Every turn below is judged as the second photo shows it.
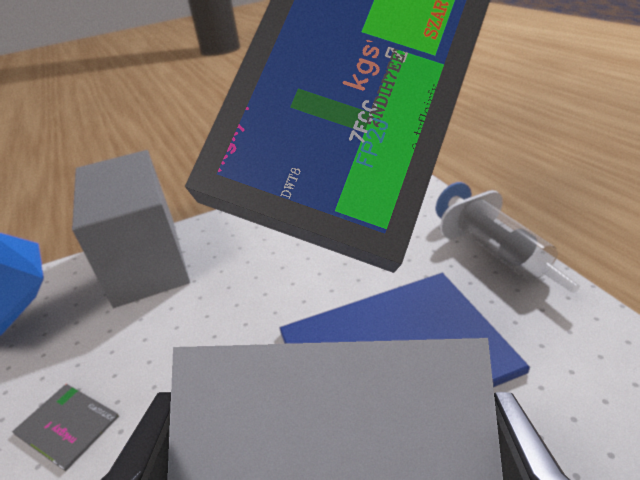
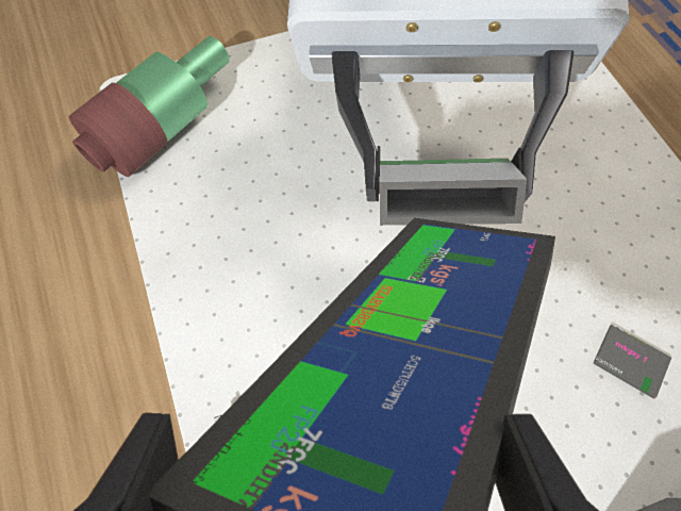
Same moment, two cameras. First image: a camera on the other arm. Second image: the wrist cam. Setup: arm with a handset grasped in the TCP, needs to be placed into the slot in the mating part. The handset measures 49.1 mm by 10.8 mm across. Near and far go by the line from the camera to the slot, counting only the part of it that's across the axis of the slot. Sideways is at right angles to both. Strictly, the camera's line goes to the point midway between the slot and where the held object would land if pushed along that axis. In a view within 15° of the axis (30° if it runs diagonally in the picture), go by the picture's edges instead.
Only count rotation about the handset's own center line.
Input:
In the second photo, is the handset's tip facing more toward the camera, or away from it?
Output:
away
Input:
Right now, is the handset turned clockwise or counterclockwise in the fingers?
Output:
counterclockwise
